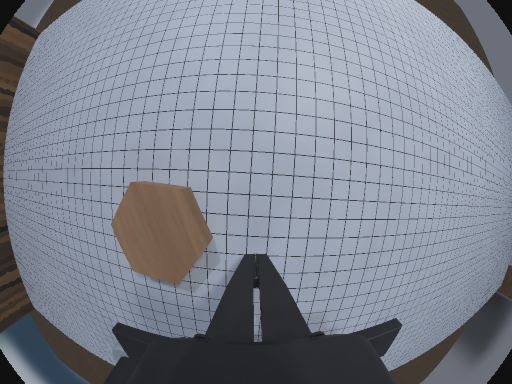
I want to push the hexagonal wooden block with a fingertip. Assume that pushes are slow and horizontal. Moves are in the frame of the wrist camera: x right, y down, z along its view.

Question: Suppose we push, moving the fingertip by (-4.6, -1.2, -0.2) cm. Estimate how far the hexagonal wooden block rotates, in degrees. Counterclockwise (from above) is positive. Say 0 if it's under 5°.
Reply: 0

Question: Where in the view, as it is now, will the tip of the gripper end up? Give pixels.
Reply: (195, 241)

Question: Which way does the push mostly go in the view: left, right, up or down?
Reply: left

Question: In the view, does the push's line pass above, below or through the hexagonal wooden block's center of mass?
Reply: Through it

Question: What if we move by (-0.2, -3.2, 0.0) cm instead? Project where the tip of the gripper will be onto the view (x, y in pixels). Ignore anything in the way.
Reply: (252, 217)

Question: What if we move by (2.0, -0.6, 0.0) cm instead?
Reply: (281, 249)

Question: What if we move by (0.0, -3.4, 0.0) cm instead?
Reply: (255, 214)
